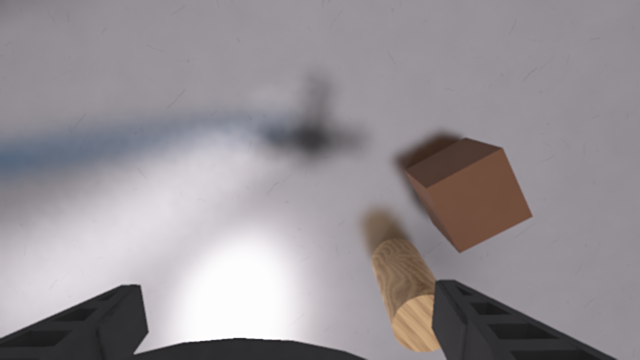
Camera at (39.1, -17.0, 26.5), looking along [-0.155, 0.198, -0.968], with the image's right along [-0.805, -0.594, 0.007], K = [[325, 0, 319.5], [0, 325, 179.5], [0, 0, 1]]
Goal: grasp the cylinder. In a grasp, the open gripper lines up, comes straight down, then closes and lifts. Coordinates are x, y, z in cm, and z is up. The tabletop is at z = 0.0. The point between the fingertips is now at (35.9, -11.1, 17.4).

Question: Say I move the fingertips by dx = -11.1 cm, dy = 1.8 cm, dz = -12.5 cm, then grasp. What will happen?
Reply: It's held firmly, and lifts cleanly.

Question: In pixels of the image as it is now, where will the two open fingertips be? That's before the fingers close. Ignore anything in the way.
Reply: (347, 295) and (469, 294)

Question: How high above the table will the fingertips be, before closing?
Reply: 4.9 cm

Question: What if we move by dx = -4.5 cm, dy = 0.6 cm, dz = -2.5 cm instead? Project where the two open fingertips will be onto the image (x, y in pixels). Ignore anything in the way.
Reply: (263, 334) and (481, 331)

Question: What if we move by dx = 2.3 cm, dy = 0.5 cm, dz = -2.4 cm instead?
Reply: (118, 248) and (358, 245)

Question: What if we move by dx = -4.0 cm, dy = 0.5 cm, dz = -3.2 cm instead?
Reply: (257, 316) and (467, 313)

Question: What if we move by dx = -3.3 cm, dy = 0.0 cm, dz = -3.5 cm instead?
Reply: (252, 297) and (462, 294)

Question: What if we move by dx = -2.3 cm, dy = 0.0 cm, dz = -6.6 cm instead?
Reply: (248, 252) and (423, 249)

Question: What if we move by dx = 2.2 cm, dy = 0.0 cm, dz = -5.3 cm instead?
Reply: (161, 213) and (359, 210)
